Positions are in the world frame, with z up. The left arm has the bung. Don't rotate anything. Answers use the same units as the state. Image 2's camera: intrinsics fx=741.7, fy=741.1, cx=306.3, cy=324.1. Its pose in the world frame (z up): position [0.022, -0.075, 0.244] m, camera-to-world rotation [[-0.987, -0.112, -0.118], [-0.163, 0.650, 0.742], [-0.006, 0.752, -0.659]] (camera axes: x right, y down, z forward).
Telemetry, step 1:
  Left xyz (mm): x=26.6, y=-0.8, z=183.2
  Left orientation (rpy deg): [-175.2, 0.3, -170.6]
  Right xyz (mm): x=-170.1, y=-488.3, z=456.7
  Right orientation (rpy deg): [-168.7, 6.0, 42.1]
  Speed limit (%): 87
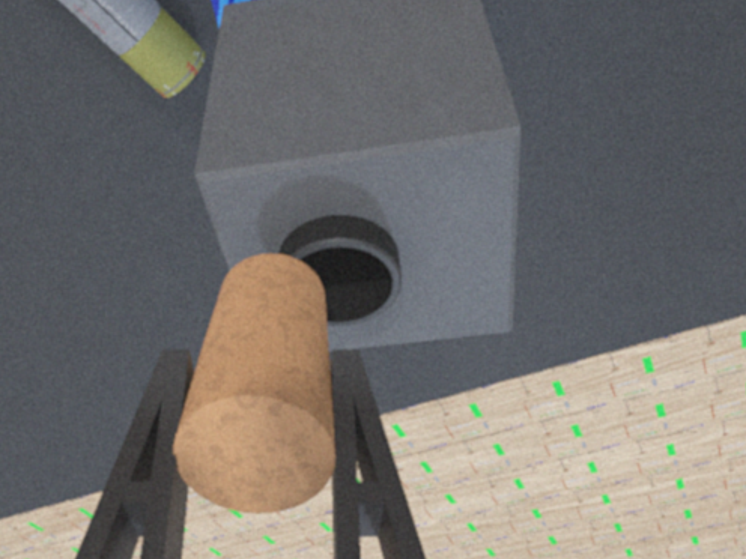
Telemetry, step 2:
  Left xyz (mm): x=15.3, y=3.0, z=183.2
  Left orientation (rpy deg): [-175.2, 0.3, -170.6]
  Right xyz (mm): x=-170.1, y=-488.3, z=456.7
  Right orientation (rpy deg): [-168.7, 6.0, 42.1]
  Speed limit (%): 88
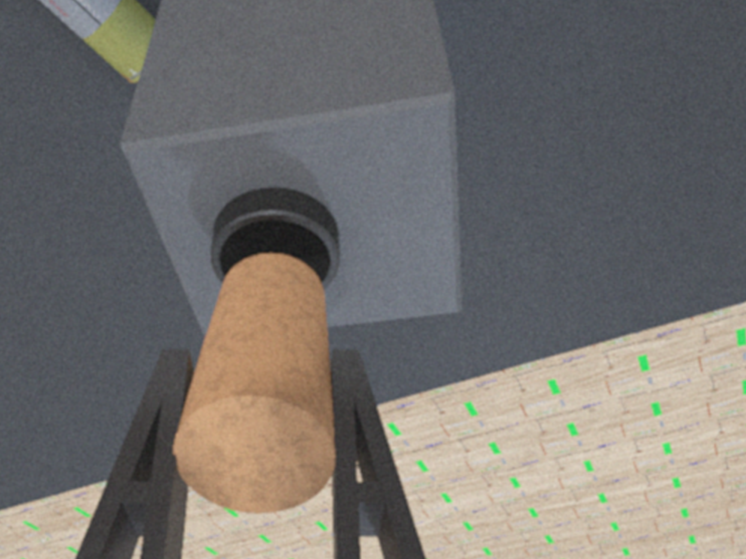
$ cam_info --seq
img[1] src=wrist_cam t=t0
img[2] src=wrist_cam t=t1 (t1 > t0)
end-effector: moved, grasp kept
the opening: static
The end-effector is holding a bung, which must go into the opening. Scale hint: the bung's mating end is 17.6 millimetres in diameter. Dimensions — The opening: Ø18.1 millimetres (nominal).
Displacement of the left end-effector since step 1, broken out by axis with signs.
x=-11.3, y=3.8, z=0.0
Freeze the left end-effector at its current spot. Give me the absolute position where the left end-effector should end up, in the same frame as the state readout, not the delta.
x=15.3, y=3.0, z=183.2
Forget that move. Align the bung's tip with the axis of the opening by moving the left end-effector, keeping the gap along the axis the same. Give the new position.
x=15.2, y=3.0, z=183.2
